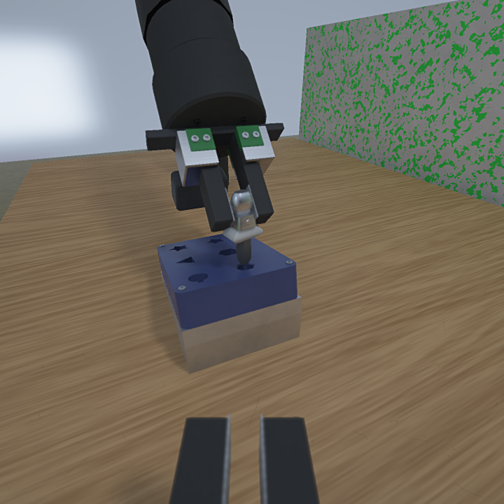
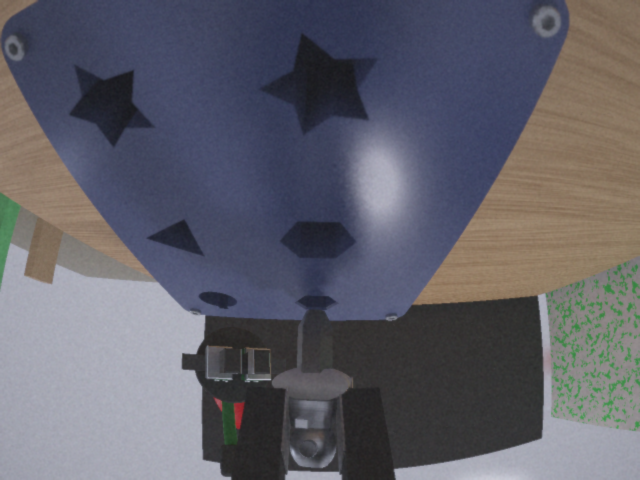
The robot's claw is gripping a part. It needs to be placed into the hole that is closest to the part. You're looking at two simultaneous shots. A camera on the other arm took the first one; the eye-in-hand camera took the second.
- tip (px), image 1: (244, 262)
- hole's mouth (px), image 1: (245, 266)
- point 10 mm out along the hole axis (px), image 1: (243, 254)
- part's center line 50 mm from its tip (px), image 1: (241, 199)
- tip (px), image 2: (315, 310)
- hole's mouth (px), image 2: (316, 303)
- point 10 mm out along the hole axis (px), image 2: (316, 329)
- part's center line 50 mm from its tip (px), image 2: (312, 449)
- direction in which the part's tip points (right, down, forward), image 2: [0.02, -0.92, 0.40]
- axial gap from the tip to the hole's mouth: 3 mm
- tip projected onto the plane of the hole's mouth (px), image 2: (315, 303)
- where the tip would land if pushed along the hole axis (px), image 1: (244, 266)
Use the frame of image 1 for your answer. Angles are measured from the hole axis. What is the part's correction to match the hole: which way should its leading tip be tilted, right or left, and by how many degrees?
Right, 3 degrees
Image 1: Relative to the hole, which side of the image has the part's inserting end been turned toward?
Left
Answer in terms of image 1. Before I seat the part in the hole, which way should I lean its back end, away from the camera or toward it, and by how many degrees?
Away from the camera, by 10 degrees.
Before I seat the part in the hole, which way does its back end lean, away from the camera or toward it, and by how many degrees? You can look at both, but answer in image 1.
Toward the camera, by 10 degrees.
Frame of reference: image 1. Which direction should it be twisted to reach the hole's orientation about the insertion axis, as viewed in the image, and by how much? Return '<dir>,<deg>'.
clockwise,12
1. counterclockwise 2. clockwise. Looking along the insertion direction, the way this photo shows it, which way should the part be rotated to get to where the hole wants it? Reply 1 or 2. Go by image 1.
2
